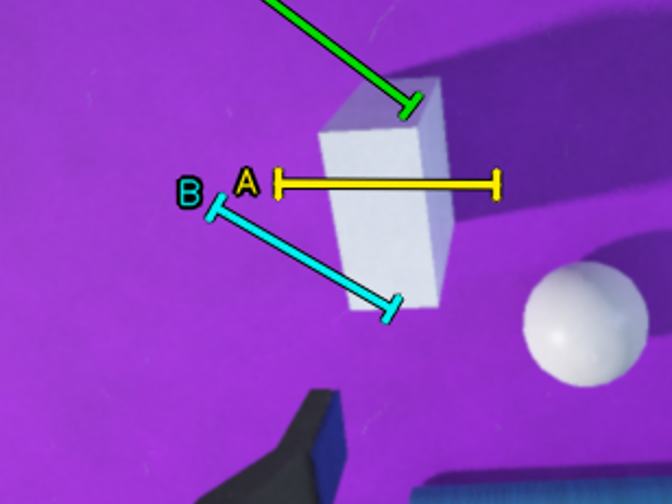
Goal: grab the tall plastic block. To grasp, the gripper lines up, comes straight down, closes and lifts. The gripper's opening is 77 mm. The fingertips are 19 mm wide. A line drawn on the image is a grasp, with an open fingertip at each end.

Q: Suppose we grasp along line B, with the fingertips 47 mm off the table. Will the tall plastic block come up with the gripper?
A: No.
